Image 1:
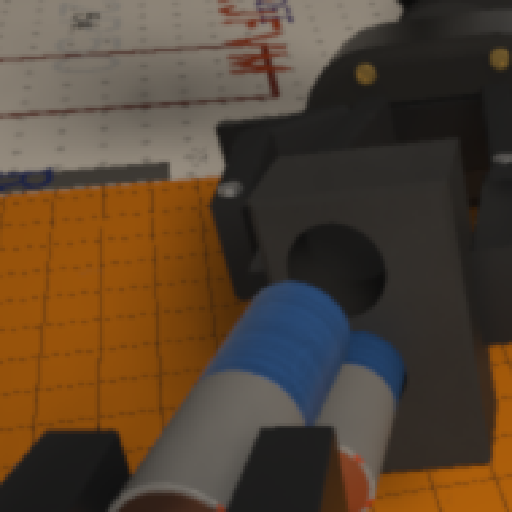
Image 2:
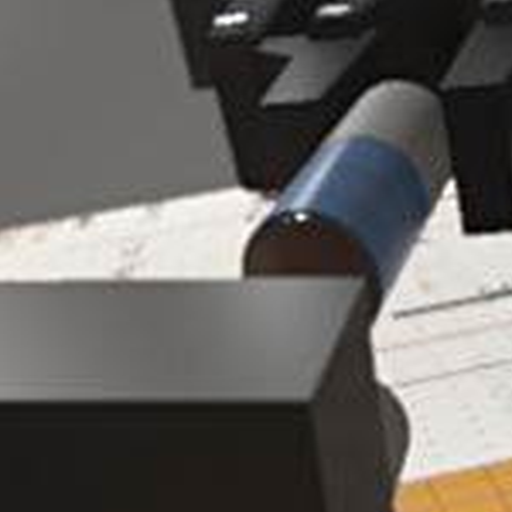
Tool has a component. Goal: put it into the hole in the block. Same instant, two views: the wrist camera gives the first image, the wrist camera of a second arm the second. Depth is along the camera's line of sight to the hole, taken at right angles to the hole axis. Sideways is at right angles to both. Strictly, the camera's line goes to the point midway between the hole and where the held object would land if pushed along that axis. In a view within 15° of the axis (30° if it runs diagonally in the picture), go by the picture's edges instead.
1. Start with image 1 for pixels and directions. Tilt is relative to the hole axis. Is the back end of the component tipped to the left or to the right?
left
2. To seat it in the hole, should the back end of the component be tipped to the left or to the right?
right
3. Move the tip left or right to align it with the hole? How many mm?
1 mm right
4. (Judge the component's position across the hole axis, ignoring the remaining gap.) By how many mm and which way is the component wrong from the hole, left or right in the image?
1 mm left
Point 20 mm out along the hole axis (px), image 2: [298, 323]
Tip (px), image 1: [299, 330]
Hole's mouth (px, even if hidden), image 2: [250, 413]
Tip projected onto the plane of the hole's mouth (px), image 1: [331, 260]
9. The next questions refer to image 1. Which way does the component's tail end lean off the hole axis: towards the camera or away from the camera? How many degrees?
1.3° away
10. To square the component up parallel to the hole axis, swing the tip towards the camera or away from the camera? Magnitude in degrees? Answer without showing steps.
1.3° away
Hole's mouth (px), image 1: [336, 271]
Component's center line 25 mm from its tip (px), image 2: [364, 203]
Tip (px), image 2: [311, 283]
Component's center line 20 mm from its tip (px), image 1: [259, 400]
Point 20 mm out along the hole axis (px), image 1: [313, 325]
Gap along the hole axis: 26 mm
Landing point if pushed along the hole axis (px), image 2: [252, 393]
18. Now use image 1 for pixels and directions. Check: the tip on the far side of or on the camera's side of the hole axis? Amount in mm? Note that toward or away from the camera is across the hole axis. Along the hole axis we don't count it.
1 mm to the camera's side
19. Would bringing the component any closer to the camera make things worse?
Yes
